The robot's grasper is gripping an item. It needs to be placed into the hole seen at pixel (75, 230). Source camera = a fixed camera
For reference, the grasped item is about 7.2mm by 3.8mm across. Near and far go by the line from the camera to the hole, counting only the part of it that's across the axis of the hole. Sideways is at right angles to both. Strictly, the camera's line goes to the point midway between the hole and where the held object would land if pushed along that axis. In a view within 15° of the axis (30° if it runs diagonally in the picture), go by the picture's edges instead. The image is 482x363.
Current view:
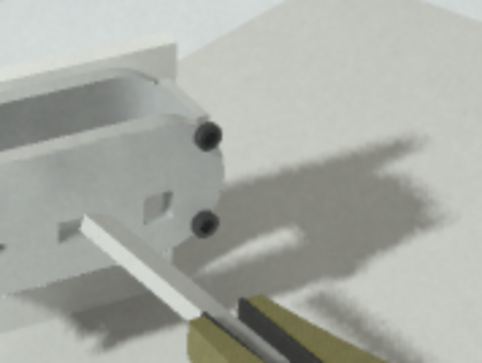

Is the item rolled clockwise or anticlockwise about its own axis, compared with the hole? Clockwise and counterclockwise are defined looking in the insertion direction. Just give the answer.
clockwise
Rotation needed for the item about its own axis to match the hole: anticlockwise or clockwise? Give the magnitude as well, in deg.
19° anticlockwise
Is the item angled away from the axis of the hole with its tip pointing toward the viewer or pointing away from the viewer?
toward
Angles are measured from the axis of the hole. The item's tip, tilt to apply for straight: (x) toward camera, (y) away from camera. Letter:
y
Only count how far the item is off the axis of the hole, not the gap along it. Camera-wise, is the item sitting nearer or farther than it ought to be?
nearer
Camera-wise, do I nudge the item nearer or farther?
farther
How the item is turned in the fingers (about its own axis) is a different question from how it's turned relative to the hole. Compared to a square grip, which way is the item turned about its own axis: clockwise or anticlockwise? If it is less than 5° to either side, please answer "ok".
clockwise
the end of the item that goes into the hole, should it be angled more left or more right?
right
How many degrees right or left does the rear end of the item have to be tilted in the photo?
5° left.
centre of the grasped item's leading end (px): [95, 222]
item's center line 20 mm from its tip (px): [145, 264]
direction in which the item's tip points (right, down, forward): [-0.62, -0.39, 0.68]
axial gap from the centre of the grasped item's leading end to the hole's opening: 1.12 cm
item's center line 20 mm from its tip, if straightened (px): [137, 267]
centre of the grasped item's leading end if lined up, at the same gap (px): [97, 254]
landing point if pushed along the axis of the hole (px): [73, 198]
